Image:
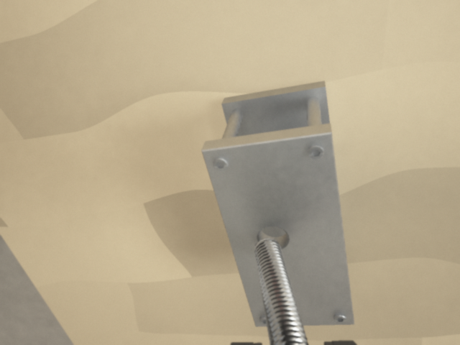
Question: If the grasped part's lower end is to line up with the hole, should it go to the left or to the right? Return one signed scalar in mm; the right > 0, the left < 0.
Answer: 1.7
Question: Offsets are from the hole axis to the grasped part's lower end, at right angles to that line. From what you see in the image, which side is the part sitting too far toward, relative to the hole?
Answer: The left
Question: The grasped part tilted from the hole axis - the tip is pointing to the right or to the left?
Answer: Left
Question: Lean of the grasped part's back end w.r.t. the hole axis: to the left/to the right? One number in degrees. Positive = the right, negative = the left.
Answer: 10.4
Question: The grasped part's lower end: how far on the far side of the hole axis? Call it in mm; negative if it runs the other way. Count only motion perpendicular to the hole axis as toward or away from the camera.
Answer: 2.9
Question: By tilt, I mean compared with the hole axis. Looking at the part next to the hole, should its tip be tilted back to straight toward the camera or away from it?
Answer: Its tip should be tilted back toward the camera.
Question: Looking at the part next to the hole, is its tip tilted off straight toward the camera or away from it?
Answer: Its tip is tilted off away from the camera.
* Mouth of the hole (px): (273, 238)
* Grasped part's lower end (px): (267, 248)
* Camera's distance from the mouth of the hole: 14.9 cm
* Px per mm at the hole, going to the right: 2.7
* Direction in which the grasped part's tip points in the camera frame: [-0.04, -0.36, 0.93]
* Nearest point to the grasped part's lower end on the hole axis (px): (272, 243)
